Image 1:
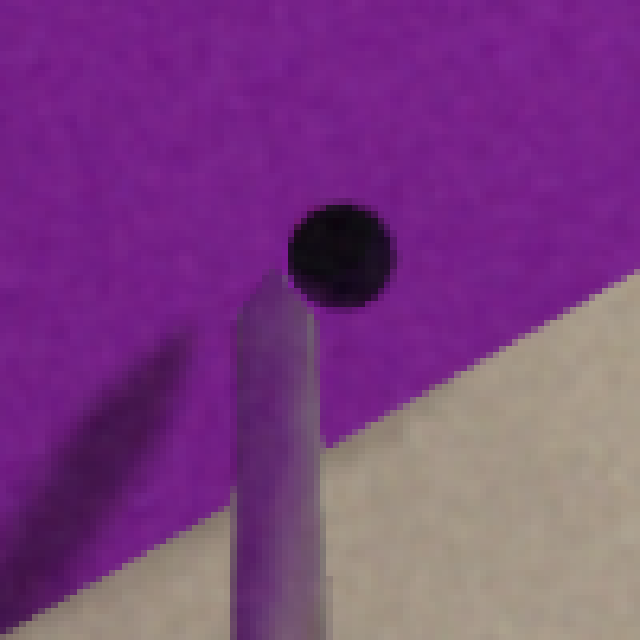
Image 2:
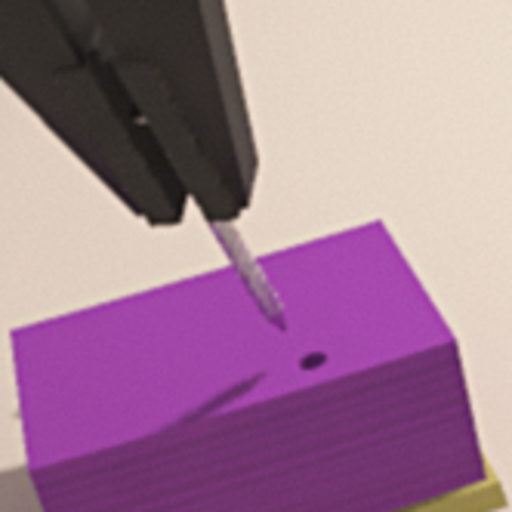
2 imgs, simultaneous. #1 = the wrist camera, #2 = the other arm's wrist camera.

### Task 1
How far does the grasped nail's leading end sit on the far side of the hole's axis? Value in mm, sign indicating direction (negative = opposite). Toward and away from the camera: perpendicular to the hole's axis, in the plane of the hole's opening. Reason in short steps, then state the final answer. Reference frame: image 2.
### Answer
Leading end at [284, 330], hole at [311, 360]
Gap along the axis ≈ 7.1 mm
Pushed straight in, it lands at [292, 361]
Its miss has a component of 3.7 px away from the camera
Scale that way ≈ 2.71 px/mm
Offset = 3.7 / 2.71 = 1.4 mm
=> +1.4
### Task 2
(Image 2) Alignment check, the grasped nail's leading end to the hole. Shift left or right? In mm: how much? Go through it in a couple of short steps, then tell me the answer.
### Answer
Leading end at [284, 330], hole at [311, 360]
Gap along the axis ≈ 7.1 mm
Pushed straight in, it lands at [292, 361]
Its miss has a component of 18.3 px left
Scale that way ≈ 5.21 px/mm
Offset = 18.3 / 5.21 = 3.5 mm
=> 3.5 mm right
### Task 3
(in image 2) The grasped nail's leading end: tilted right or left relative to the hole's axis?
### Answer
right
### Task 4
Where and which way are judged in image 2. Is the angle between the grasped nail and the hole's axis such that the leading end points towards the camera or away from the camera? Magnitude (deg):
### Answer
21° away
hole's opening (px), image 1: [340, 258]
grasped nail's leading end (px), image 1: [273, 272]
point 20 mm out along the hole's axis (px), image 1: [357, 287]
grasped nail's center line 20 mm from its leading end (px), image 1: [277, 475]
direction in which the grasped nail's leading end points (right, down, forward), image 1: [-0.02, -0.33, 0.95]
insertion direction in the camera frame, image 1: [-0.04, 0.07, 1.00]
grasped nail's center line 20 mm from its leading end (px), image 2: [248, 270]
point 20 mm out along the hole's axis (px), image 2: [288, 272]
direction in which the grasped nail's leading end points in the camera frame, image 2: [0.30, 0.69, 0.66]
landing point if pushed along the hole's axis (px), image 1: [271, 262]
